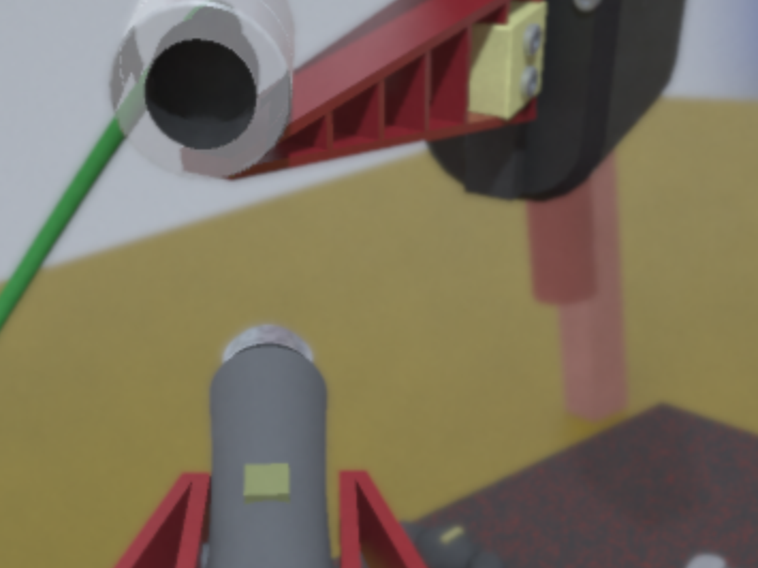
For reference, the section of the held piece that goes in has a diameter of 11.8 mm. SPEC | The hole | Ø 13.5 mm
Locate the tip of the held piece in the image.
(267, 357)
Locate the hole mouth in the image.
(200, 95)
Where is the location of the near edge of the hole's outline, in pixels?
(206, 39)
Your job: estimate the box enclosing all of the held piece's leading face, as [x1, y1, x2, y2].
[228, 324, 306, 388]
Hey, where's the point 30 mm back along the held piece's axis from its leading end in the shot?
(269, 519)
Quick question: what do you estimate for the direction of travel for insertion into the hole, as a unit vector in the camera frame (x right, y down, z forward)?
[0.02, -0.61, 0.80]
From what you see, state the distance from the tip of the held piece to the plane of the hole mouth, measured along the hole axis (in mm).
10.2 mm
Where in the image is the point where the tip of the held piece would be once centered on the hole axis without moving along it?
(192, 128)
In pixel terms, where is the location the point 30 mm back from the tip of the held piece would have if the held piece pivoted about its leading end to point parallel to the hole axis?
(257, 511)
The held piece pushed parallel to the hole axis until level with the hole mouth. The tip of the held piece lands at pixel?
(270, 316)
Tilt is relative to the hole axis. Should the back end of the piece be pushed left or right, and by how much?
Left, 3°
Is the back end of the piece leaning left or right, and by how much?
Right, 3°
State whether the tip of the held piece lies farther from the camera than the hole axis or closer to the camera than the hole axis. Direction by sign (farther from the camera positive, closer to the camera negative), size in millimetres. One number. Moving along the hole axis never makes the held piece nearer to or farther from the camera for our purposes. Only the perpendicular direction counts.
28.9
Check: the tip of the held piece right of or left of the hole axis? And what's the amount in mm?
right, 12.5 mm
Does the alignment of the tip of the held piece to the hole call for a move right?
no
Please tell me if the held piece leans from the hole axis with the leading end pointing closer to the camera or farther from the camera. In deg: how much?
closer, 2°
